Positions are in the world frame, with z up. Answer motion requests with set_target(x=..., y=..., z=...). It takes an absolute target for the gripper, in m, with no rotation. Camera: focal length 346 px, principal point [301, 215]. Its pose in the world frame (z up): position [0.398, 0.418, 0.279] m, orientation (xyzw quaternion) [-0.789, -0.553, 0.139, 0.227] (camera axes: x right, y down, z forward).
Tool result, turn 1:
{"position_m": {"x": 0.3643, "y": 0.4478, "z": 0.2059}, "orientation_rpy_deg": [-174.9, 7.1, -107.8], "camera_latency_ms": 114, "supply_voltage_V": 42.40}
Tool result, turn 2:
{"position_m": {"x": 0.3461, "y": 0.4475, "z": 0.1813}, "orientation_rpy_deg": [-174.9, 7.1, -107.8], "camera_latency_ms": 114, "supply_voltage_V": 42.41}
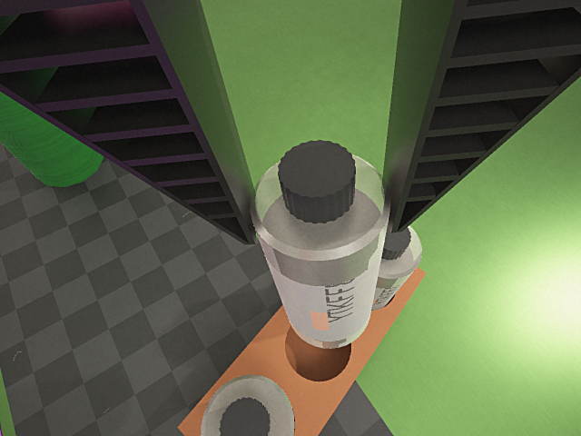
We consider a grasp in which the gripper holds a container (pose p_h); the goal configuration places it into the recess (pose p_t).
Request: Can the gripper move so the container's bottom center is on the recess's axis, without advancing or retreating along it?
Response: set_target(x=0.3516, y=0.4453, z=0.1813)
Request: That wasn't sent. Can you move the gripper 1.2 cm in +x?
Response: set_target(x=0.3581, y=0.4475, z=0.1813)
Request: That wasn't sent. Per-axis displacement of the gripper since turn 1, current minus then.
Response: {"x": -0.0182, "y": -0.0003, "z": -0.0246}
